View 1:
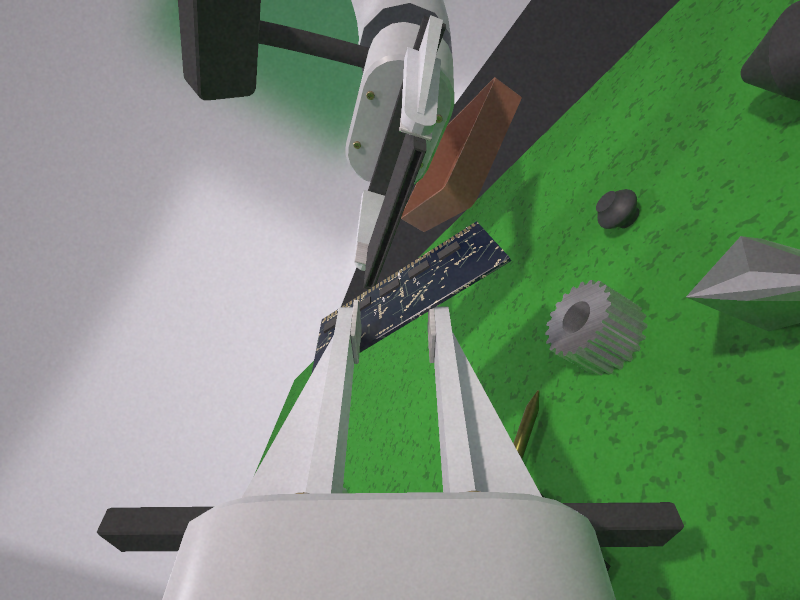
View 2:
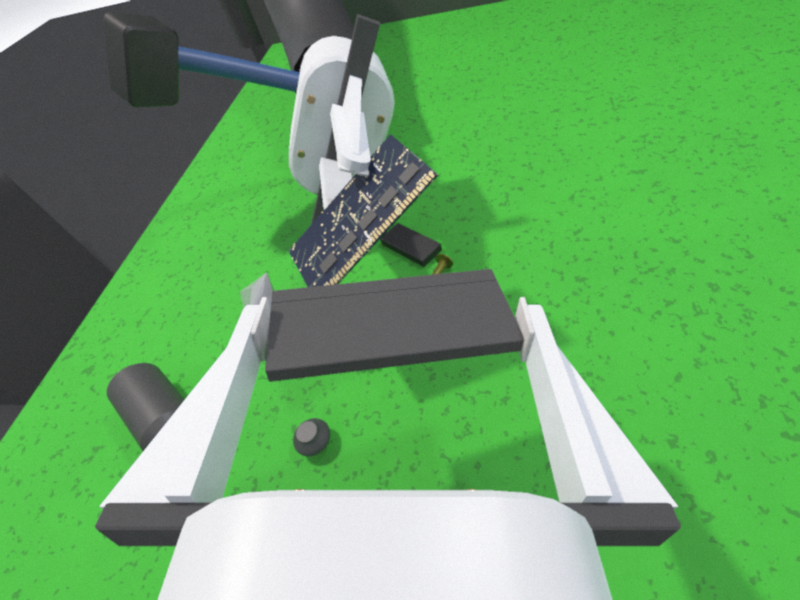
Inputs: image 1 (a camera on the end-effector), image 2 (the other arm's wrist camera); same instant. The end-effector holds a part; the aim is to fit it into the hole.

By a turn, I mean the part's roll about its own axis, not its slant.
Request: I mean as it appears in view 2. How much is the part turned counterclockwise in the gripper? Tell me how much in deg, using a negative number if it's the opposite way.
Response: -32.2
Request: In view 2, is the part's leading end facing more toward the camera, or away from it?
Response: toward
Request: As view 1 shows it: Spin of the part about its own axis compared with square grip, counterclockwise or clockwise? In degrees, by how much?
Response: counterclockwise, 32.2°
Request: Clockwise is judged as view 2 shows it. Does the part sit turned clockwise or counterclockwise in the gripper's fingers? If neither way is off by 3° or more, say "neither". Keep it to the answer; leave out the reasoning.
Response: clockwise
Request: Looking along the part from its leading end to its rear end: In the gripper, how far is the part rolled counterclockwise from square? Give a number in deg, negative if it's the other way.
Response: -32.2
